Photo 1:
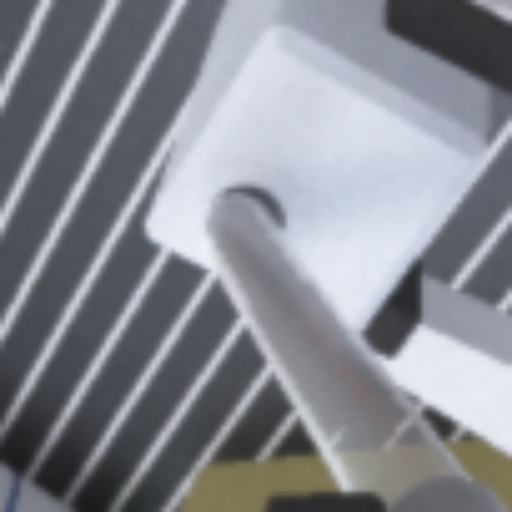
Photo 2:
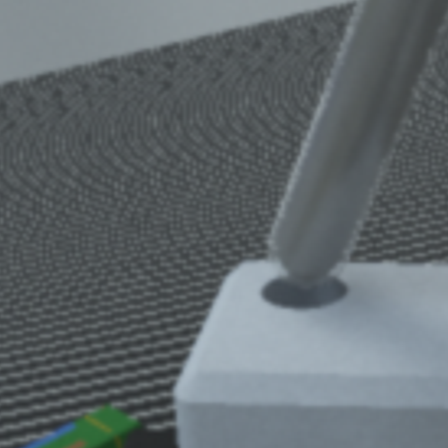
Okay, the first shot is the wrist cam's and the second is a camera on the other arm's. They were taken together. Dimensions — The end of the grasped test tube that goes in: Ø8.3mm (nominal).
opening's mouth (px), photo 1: (246, 219)
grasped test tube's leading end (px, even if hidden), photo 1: (228, 220)
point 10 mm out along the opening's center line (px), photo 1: (234, 265)
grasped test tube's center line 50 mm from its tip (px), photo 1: (332, 375)
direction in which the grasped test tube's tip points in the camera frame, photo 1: [-0.33, -0.25, 0.91]
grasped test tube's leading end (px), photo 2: (296, 278)
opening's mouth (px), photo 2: (304, 290)
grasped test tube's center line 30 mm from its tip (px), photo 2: (398, 26)
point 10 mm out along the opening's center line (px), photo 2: (300, 199)
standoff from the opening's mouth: 0.6 mm
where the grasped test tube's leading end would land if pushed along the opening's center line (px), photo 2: (296, 283)
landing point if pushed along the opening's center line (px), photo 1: (229, 218)

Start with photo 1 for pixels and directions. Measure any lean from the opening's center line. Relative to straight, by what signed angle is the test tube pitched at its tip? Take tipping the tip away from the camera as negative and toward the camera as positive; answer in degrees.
-19°

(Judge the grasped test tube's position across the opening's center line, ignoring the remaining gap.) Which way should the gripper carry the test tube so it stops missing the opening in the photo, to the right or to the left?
It should carry it to the right.

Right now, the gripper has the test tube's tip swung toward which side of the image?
Left

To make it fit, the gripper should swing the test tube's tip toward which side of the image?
Right
